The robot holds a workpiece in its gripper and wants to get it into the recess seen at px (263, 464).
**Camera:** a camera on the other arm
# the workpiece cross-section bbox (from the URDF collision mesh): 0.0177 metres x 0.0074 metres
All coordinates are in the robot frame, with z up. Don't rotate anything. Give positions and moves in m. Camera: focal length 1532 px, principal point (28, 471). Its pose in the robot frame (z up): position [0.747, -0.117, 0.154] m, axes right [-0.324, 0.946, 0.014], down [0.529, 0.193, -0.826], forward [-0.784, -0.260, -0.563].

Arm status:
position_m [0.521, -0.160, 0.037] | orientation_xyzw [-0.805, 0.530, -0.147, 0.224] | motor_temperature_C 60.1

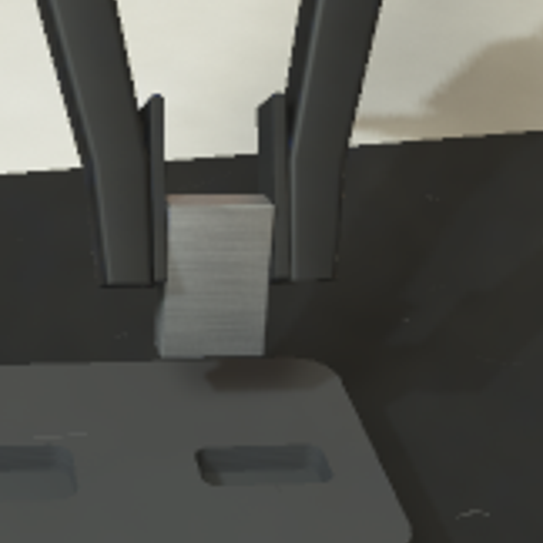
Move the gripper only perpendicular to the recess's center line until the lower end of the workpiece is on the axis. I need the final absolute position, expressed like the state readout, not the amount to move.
[0.536, -0.146, 0.037]
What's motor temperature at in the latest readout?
60.1 C
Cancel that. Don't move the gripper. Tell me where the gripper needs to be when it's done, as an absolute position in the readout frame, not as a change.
[0.521, -0.160, 0.037]
